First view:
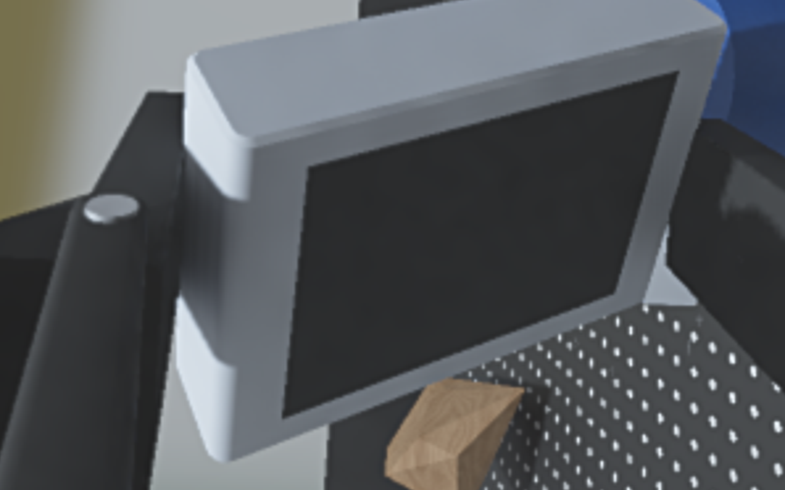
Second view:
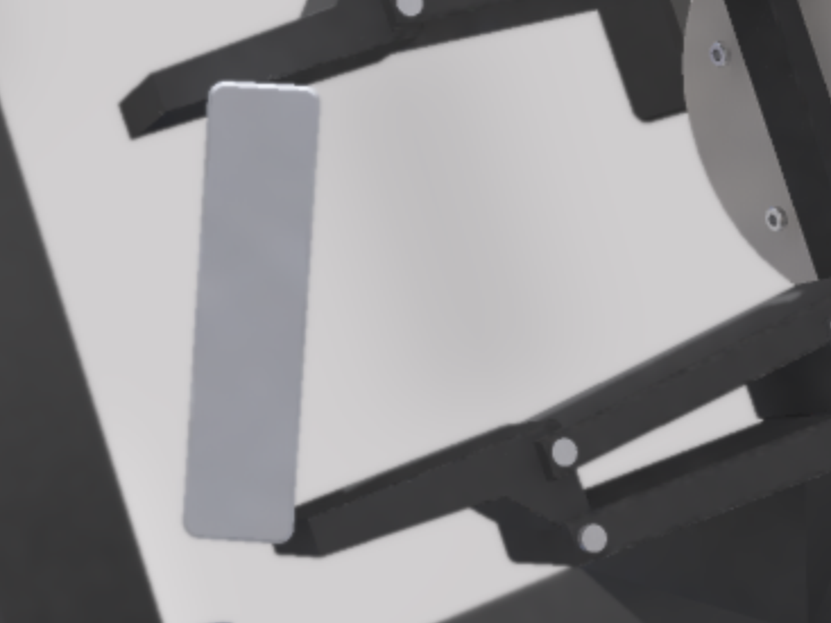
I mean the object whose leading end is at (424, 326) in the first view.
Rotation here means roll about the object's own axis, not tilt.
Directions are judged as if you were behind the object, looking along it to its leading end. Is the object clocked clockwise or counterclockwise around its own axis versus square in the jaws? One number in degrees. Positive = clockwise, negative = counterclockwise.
-22.9
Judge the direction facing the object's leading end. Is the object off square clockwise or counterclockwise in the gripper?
clockwise
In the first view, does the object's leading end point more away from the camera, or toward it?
away
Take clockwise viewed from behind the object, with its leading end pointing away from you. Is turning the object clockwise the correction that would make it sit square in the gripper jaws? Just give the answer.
yes
